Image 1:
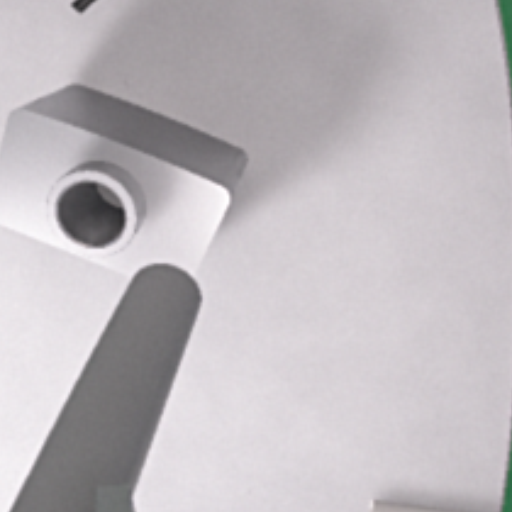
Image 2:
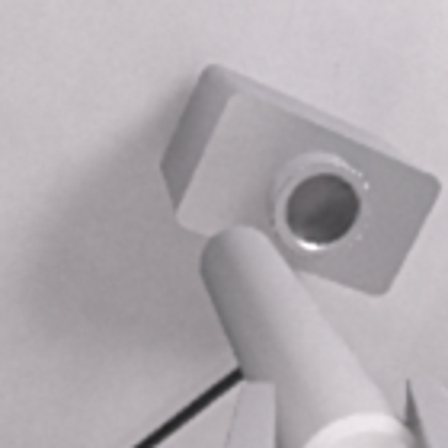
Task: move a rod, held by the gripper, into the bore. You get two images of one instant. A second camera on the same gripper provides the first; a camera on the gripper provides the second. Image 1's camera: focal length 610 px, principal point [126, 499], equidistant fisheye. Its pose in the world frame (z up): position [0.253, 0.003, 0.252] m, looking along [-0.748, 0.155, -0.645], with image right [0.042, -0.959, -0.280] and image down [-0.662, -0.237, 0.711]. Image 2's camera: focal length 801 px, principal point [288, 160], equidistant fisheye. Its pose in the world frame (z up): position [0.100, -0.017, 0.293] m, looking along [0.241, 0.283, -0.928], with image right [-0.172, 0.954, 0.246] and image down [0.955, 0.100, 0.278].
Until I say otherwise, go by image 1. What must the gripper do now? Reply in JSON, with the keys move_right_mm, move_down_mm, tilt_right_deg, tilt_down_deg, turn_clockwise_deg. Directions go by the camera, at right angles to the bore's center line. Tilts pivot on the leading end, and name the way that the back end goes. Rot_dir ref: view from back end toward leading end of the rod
{"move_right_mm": -36.8, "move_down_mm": -1.4, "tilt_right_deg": 0, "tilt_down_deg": -3, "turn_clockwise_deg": 0}
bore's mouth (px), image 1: [90, 215]
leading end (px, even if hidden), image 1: [166, 292]
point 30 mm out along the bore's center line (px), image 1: [57, 250]
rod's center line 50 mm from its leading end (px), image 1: [111, 416]
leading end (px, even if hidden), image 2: [236, 260]
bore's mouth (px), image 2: [323, 211]
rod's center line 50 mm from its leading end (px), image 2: [285, 346]
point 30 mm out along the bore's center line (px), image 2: [353, 247]
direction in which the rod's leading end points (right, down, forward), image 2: [-0.25, -0.22, 0.94]
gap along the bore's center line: 45.0 mm
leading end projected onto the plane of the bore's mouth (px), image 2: [208, 202]
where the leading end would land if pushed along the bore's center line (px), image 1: [198, 231]
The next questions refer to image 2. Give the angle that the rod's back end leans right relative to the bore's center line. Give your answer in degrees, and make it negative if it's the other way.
0
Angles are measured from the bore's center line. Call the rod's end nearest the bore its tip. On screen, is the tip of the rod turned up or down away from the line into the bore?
down
